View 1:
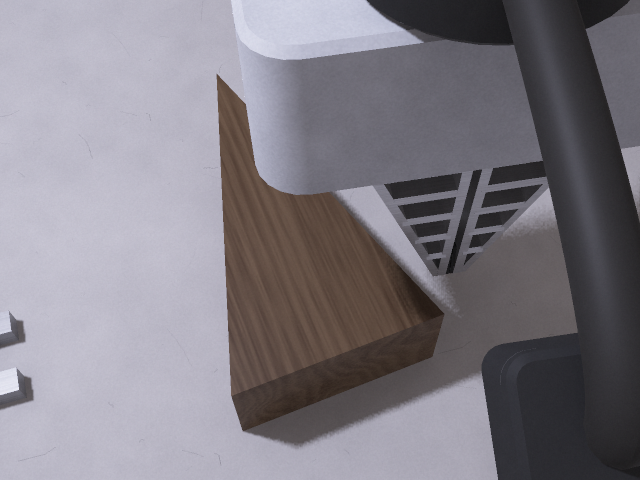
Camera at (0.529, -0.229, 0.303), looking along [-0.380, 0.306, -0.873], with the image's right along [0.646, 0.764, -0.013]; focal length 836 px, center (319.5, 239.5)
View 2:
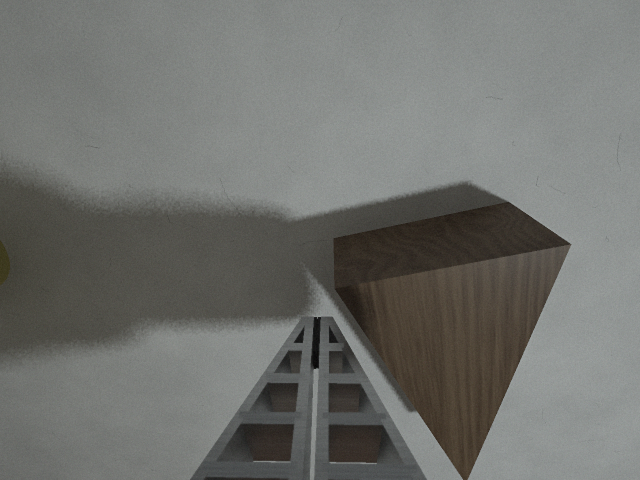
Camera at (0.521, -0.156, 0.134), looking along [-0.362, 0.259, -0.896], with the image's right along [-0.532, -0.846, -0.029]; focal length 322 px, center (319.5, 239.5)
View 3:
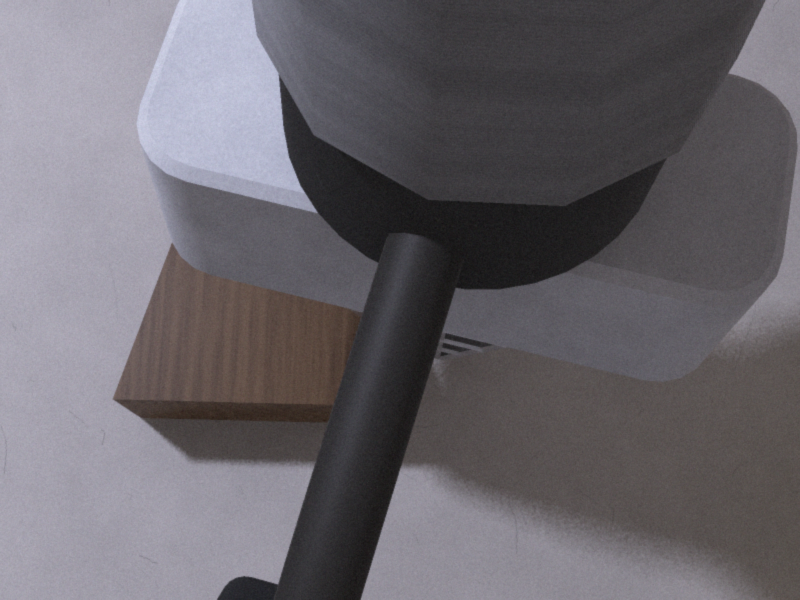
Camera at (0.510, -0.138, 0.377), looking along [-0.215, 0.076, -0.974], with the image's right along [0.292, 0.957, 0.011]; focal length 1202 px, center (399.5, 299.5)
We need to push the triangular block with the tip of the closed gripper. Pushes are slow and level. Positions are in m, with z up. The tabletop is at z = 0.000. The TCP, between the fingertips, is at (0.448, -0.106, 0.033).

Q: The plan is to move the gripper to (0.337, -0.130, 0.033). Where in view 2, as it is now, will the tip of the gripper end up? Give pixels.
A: (474, 452)

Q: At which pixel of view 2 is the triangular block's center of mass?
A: (439, 325)

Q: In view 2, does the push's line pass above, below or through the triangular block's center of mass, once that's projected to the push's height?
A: Below it

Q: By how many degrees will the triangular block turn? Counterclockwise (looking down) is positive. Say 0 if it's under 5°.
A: 11

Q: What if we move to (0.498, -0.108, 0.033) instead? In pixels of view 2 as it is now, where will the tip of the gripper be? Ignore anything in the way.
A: (245, 226)

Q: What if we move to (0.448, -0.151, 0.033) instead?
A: (421, 276)

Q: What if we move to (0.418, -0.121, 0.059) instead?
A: (396, 415)
